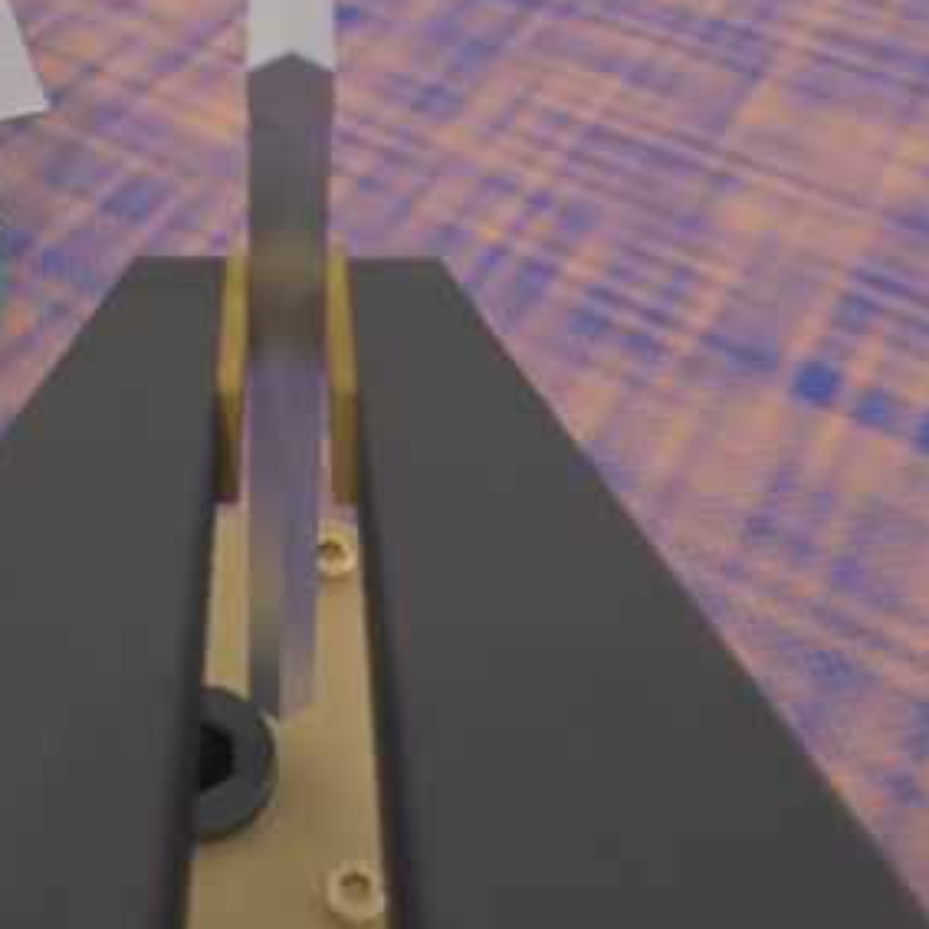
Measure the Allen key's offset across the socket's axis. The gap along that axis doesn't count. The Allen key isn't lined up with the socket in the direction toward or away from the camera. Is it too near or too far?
Too far

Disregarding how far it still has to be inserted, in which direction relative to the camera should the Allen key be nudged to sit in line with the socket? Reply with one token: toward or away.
toward

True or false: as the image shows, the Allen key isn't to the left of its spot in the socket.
True

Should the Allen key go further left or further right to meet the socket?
left
